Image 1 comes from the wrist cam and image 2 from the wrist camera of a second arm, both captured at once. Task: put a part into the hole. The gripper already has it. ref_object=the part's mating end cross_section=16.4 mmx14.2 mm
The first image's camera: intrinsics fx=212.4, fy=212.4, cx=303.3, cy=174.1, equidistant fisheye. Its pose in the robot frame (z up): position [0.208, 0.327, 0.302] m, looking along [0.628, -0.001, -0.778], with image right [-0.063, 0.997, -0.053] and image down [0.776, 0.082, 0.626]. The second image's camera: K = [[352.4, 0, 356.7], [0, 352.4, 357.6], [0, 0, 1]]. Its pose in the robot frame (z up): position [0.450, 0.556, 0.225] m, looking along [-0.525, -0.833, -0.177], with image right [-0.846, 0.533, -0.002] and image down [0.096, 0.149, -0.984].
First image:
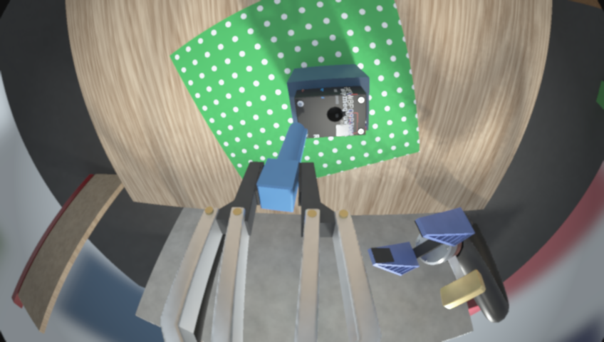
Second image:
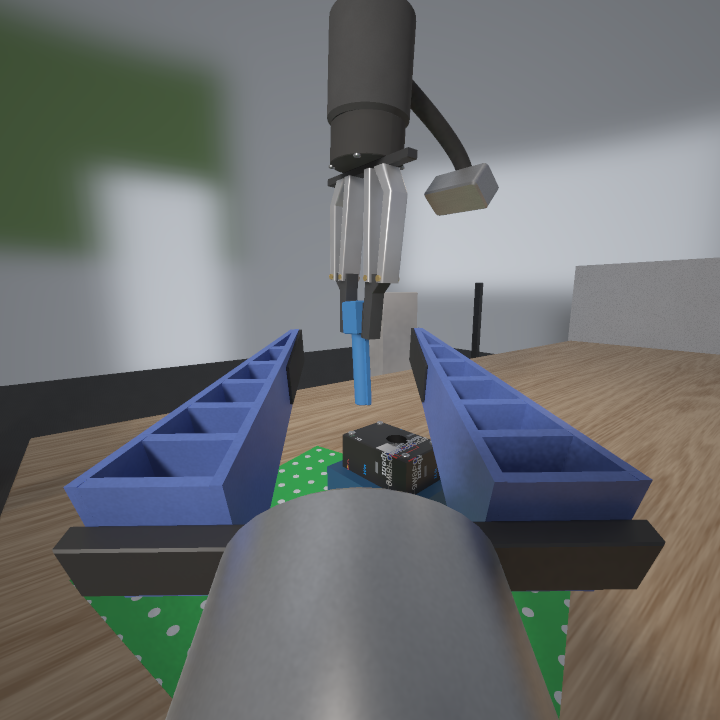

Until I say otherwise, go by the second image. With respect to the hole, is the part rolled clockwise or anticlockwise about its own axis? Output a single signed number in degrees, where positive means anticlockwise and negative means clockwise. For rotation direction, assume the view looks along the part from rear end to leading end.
-8
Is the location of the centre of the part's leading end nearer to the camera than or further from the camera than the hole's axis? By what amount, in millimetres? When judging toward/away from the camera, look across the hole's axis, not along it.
23 mm further
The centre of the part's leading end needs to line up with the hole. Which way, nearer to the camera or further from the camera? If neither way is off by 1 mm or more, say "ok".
nearer
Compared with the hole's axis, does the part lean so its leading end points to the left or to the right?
right
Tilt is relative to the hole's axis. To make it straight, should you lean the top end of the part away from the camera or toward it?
toward
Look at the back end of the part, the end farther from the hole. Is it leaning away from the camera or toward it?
Away
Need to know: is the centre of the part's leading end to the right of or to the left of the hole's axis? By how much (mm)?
27 mm left
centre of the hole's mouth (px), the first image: (335, 114)
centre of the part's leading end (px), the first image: (296, 129)
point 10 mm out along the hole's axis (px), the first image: (335, 118)
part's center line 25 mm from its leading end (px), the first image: (292, 143)
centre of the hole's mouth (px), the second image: (396, 438)
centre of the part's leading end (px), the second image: (363, 403)
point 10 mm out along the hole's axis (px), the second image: (396, 426)
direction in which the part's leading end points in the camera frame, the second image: [0.05, 0.99, 0.13]
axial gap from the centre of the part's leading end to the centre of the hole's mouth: 21 mm
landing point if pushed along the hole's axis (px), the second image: (363, 427)
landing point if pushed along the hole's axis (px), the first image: (298, 119)
